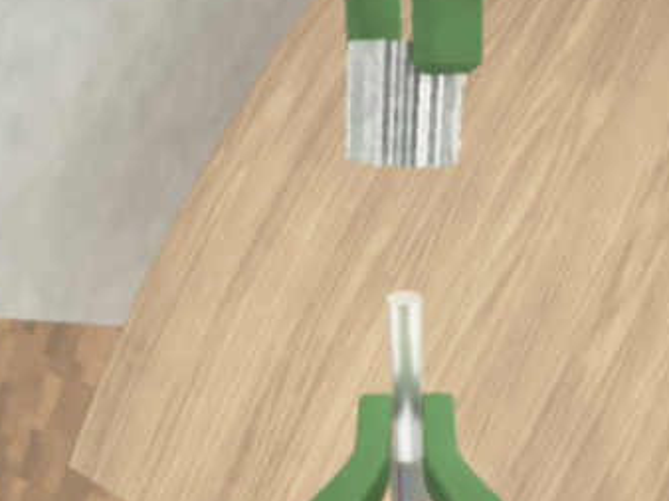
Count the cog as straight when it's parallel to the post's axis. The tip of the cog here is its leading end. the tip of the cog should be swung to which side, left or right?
right
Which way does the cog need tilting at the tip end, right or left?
Right
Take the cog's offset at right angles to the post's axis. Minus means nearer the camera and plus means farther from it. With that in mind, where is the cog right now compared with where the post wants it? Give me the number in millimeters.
-2.7 mm
